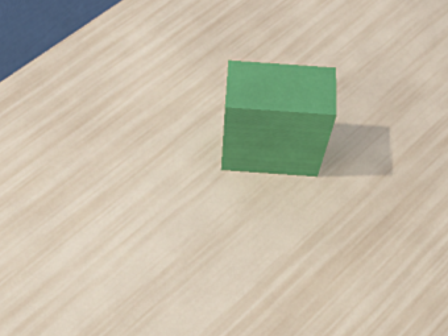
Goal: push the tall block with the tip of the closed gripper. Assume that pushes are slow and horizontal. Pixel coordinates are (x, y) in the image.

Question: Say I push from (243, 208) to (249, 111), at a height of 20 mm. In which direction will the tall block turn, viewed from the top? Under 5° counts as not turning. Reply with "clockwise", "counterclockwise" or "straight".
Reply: clockwise

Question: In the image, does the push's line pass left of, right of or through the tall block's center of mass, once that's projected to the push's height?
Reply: Left of it

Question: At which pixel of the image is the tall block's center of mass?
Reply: (275, 121)

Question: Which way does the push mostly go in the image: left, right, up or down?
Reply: up
